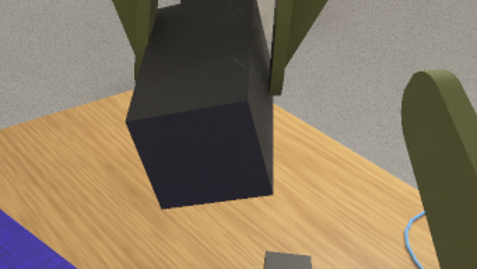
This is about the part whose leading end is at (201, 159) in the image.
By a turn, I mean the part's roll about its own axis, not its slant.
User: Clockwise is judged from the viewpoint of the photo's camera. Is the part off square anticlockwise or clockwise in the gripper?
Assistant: Anticlockwise

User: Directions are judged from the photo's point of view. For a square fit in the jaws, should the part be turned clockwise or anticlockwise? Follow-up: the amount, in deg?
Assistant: Clockwise, 17 degrees

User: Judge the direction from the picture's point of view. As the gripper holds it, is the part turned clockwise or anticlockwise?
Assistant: Anticlockwise
